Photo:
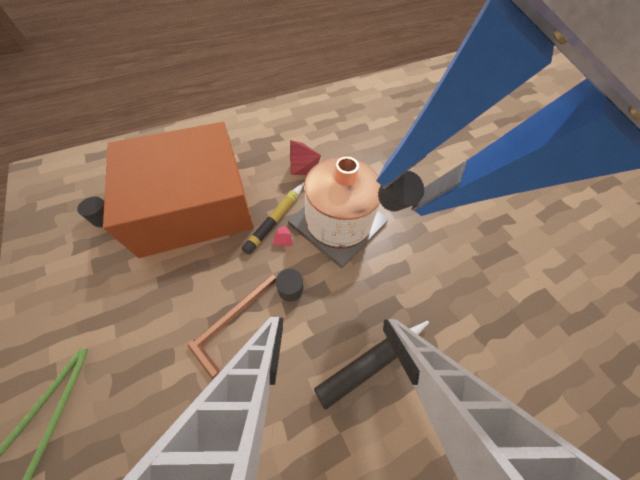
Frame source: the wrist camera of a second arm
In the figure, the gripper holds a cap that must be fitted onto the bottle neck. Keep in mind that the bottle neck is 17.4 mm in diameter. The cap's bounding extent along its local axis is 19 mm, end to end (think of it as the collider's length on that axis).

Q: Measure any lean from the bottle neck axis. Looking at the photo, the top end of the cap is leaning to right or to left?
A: right

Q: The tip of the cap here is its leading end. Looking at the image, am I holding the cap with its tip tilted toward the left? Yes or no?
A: Yes

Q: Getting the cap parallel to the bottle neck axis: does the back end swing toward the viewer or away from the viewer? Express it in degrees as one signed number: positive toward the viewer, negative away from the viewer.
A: -20

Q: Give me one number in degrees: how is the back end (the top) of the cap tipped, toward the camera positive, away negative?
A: +20°

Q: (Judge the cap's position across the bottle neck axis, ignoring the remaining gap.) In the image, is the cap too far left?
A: No

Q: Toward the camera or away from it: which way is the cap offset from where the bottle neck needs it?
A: Toward

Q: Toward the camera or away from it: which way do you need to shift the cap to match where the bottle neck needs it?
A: Away
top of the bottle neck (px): [347, 164]
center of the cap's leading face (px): [392, 195]
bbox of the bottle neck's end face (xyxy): [335, 156, 359, 173]
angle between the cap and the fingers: 14°
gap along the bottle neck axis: 5.2 mm
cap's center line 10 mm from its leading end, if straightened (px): [396, 185]
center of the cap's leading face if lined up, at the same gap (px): [348, 159]
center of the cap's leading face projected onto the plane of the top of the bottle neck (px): [390, 200]
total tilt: 28°
